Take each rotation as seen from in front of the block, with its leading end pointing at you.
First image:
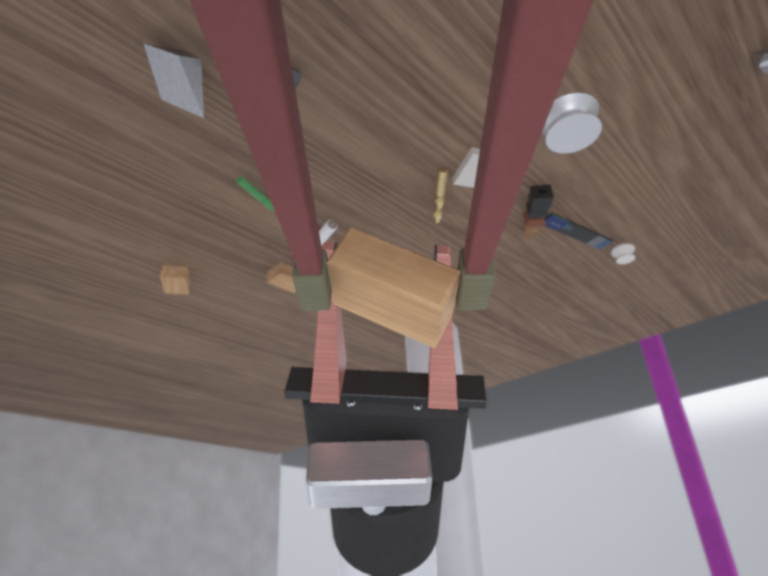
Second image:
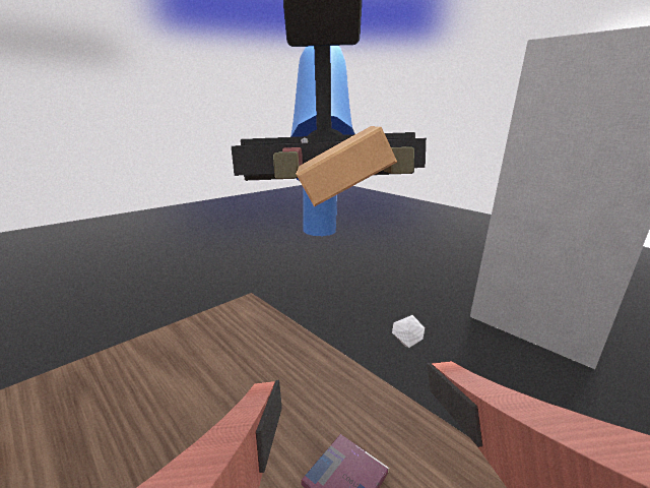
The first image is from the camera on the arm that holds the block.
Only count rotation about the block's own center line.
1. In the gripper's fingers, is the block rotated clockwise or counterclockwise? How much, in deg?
Counterclockwise, 26.2°
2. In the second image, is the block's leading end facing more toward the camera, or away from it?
Toward
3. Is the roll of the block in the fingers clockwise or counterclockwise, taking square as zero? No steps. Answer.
Counterclockwise
